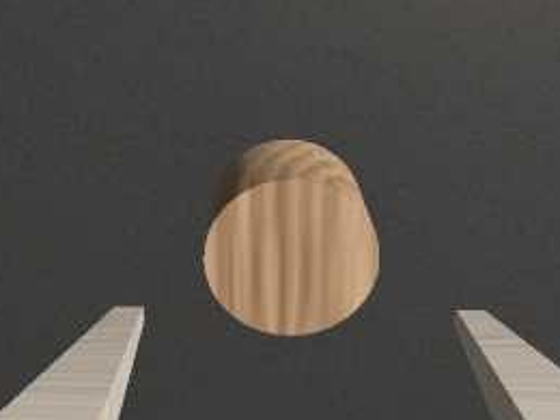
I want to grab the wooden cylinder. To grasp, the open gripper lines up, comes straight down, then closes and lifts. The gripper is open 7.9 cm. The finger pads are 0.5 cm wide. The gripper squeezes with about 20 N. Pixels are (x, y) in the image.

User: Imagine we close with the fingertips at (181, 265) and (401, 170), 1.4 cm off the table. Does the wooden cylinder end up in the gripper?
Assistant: Yes.
